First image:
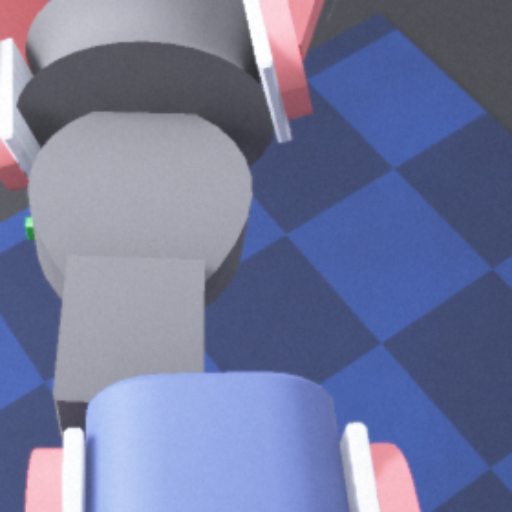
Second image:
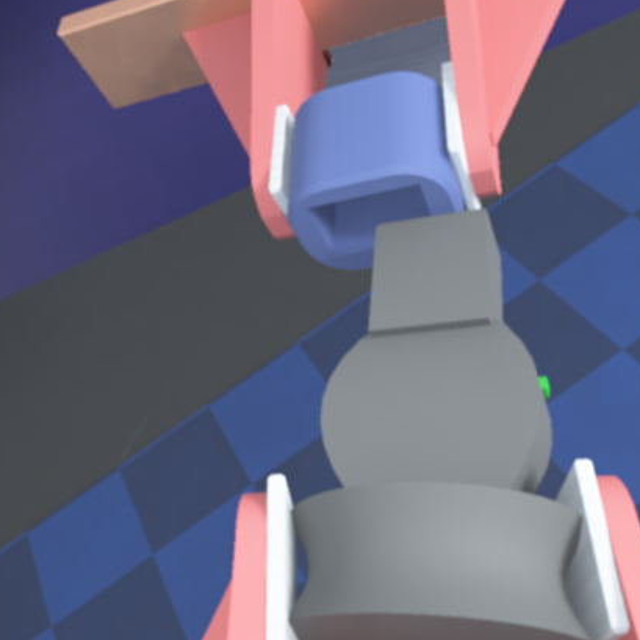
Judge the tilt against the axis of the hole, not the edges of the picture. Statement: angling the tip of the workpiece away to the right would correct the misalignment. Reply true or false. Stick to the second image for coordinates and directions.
false

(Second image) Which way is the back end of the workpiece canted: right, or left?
It's canted left.

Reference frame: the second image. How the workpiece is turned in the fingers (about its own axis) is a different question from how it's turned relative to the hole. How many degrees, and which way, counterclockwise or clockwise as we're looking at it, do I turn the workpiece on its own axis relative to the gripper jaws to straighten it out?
17 degrees clockwise

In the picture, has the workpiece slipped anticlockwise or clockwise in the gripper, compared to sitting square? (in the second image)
anticlockwise

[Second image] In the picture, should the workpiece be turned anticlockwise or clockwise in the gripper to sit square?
clockwise

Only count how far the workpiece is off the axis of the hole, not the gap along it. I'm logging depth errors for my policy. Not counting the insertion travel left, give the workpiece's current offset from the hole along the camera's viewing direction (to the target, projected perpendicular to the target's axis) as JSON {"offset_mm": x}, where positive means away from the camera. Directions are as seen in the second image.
{"offset_mm": 3.5}

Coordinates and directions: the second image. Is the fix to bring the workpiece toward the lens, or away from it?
Toward the lens, 3.5 mm.

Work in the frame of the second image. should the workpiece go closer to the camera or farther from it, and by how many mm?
closer to the camera, 3.5 mm

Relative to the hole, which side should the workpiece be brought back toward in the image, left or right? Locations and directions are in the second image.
Left

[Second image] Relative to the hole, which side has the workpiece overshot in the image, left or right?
Right

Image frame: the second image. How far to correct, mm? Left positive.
9.5 mm
